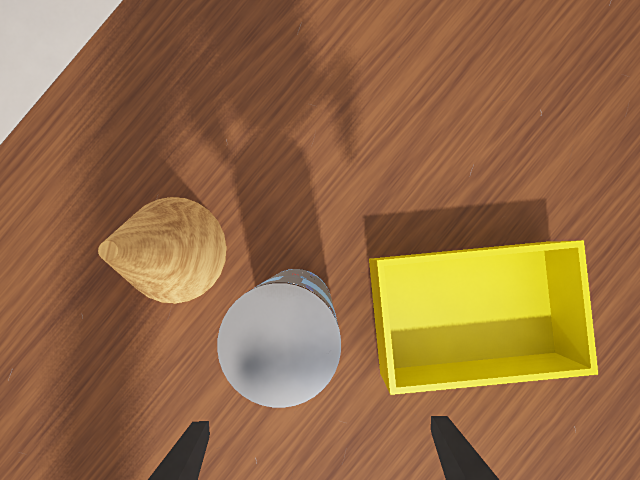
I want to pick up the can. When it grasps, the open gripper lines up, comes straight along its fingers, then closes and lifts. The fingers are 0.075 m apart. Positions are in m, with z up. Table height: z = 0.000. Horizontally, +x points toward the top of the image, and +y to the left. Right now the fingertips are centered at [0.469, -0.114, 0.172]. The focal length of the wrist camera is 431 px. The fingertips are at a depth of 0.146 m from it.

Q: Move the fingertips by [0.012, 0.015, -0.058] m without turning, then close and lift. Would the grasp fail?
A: No

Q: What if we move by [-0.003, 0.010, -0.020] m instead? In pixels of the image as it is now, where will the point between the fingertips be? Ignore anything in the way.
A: [293, 412]

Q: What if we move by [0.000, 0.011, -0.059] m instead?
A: [296, 374]

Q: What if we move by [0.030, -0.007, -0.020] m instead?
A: [337, 324]

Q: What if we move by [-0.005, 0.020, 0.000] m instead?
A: [260, 440]
